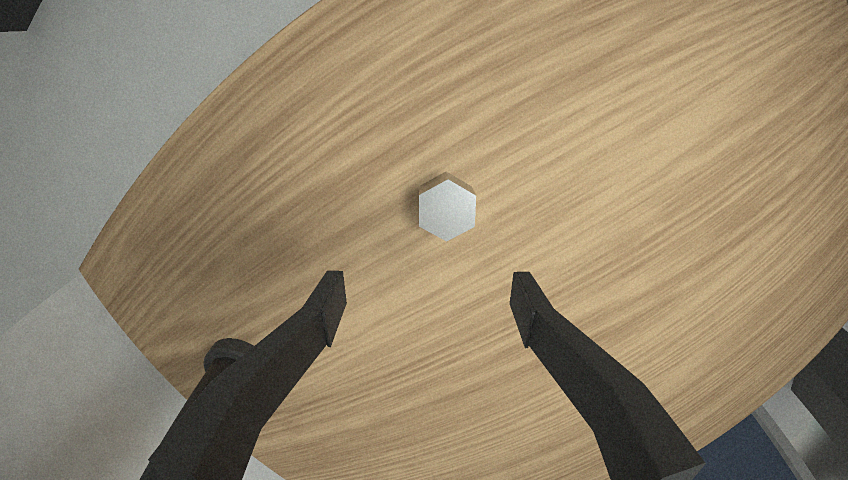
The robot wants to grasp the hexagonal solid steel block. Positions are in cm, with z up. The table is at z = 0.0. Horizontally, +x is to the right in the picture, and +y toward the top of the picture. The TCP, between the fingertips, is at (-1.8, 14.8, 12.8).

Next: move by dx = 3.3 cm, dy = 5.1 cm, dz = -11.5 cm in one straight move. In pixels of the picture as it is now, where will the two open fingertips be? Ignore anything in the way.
(424, 135) and (526, 138)

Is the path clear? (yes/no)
yes

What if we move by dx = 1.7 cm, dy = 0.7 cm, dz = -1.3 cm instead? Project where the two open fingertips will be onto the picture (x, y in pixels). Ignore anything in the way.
(386, 260) and (541, 260)

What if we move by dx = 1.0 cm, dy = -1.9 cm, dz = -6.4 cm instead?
(386, 261) and (502, 262)

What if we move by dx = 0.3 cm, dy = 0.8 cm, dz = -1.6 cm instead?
(356, 255) and (512, 256)

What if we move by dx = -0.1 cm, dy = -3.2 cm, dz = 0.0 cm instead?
(350, 345) and (500, 346)
